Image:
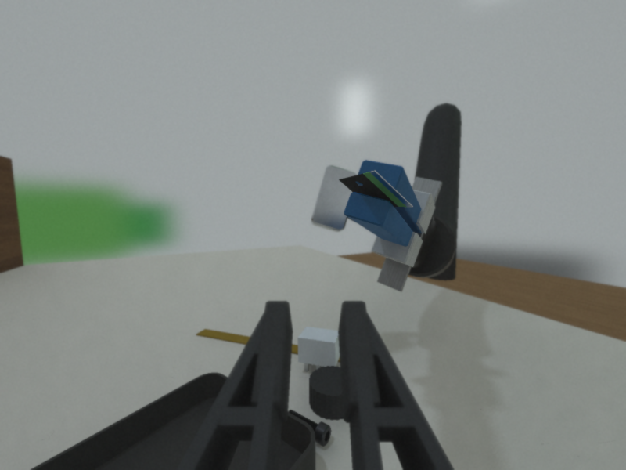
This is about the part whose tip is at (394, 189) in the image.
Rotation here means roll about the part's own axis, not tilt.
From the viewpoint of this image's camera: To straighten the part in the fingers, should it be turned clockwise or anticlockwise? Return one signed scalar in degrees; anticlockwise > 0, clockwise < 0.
16
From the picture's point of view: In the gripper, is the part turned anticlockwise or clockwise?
clockwise
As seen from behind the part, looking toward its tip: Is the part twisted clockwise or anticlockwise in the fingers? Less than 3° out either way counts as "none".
anticlockwise
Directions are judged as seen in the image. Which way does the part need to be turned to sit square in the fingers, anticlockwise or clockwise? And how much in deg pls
anticlockwise, 16°
